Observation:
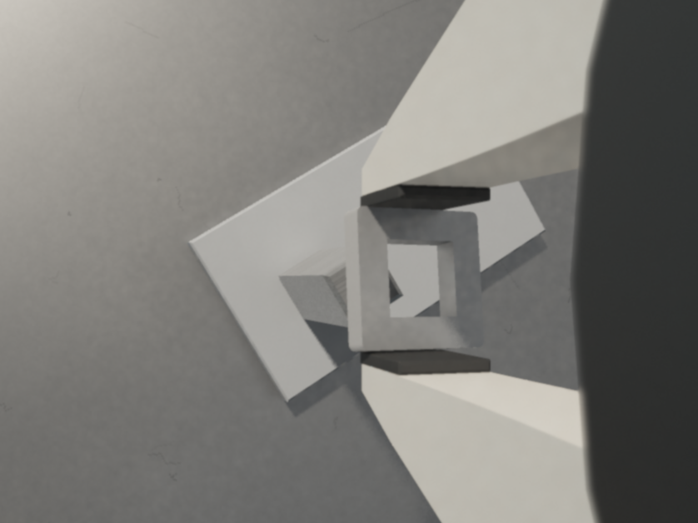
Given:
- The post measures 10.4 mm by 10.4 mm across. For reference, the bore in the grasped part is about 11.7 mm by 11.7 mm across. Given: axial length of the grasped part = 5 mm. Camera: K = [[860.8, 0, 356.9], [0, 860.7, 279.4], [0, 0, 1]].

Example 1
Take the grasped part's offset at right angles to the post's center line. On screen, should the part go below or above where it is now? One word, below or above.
below
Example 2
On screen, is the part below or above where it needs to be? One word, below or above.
above
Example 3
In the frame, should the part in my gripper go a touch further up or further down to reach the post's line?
down
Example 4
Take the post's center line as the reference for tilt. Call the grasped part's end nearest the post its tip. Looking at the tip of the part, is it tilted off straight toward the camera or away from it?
Toward
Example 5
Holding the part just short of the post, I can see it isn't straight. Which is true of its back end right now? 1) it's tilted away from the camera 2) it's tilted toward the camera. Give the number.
1
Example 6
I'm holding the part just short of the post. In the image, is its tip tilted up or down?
Down
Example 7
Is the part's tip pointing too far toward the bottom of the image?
Yes
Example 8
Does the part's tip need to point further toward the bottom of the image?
No
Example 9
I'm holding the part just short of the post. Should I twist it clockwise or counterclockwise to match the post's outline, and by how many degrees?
Counterclockwise, 31 degrees.
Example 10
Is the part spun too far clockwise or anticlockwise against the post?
clockwise
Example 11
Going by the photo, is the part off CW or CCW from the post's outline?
It's off 31° CW.
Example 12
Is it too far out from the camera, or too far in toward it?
Too far out from the camera, 3.7 mm.
